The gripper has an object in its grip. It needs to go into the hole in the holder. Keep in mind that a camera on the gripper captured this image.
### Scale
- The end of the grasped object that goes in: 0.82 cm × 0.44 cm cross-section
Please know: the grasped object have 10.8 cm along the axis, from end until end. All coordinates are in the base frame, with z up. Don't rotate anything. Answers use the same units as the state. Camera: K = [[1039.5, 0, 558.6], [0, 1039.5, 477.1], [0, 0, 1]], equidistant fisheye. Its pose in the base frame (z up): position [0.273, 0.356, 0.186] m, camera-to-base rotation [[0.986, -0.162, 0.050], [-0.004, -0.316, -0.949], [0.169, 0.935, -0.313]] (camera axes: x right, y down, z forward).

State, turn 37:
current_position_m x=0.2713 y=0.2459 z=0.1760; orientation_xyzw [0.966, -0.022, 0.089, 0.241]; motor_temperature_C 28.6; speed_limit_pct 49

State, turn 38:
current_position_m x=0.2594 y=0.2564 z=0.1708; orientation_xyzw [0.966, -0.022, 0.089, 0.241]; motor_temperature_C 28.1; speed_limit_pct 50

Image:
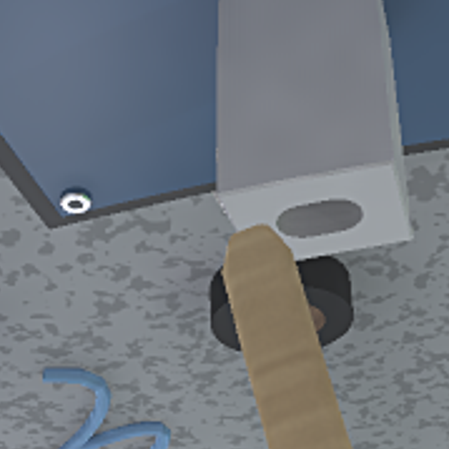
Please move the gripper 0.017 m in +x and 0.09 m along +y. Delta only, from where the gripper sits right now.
x=0.0170 y=0.0900 z=0.0000

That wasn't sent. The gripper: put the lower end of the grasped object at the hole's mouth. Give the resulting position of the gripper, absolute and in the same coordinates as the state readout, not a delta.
x=0.2649 y=0.2401 z=0.1593

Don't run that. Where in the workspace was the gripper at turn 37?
x=0.2713 y=0.2459 z=0.1760
